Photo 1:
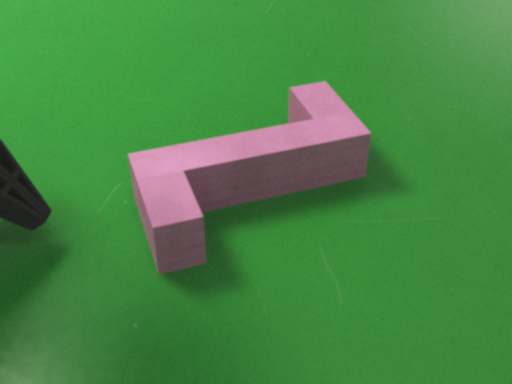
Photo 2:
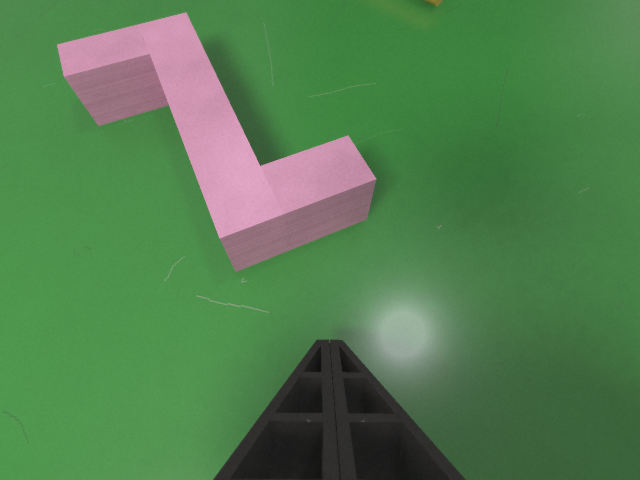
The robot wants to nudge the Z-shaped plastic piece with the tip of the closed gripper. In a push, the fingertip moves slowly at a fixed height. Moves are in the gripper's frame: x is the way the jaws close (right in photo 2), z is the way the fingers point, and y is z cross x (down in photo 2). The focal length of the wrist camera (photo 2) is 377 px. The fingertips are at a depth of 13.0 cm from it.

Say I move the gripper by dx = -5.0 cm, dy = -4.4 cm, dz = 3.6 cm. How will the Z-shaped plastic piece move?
It slides, and turns clockwise by about 10° (seen from above).

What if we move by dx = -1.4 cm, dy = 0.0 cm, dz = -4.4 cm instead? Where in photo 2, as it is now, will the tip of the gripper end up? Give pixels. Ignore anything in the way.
(274, 449)

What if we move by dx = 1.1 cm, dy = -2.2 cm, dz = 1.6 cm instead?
(359, 278)

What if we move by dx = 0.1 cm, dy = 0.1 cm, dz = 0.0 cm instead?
(331, 356)

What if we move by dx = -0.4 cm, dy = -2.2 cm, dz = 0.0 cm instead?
(318, 292)
